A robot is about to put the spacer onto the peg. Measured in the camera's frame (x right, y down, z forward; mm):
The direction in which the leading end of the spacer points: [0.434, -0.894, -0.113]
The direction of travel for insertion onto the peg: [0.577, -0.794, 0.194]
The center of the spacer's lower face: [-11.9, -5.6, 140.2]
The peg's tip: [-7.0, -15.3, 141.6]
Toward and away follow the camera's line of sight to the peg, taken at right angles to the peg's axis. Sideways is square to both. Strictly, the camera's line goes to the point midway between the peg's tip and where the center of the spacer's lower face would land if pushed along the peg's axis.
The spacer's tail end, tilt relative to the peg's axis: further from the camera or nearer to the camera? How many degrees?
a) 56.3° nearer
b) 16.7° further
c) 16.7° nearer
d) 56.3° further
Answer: b
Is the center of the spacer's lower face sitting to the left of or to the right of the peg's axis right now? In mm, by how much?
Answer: 2 mm right
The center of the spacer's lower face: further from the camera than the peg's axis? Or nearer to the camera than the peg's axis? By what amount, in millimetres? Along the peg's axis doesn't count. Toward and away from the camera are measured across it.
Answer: 1 mm further
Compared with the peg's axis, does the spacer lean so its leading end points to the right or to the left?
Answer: left
